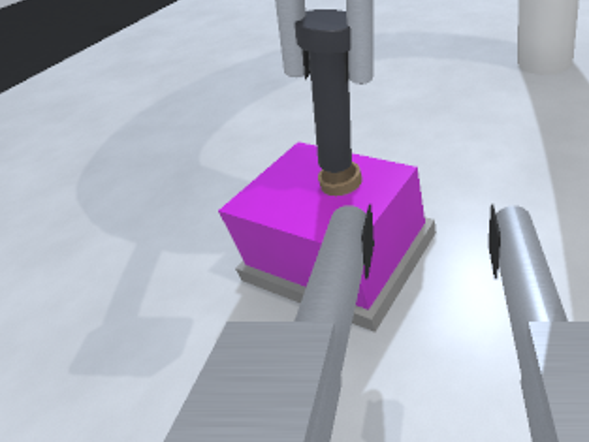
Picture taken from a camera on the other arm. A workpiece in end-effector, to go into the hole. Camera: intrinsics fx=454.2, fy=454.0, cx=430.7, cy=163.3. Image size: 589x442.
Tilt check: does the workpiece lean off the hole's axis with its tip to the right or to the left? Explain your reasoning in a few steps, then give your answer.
Tip at (335, 164)
50 mm back along its center line: (330, 84)
If it were straight, that would be at (313, 85)
The difference has a component of 16.7 px to the right
At about 2.03 px/mm, that's 16.7 / 2.03 = 8.2 mm
Its upper end leans asin(8.2 / 50) = 9° that way, so its tip points to the left
Final answer: left
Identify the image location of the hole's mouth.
(338, 172)
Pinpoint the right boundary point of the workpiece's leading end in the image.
(348, 162)
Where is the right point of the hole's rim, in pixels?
(356, 167)
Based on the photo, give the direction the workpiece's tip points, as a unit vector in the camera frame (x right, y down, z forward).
[-0.08, 0.80, 0.59]
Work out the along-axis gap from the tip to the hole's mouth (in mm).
7.4
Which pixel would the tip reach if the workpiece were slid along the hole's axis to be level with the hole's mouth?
(338, 174)
